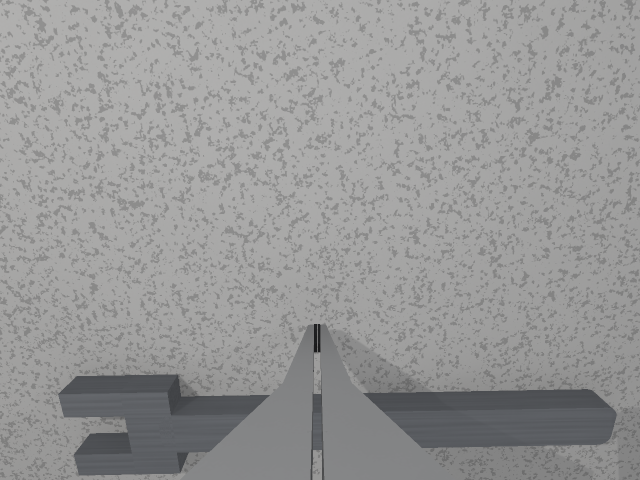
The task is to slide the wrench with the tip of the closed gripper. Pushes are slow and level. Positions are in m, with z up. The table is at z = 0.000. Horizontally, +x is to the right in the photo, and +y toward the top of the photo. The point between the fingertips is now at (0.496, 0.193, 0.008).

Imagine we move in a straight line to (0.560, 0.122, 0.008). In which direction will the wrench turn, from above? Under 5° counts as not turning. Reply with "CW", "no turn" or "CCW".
CW
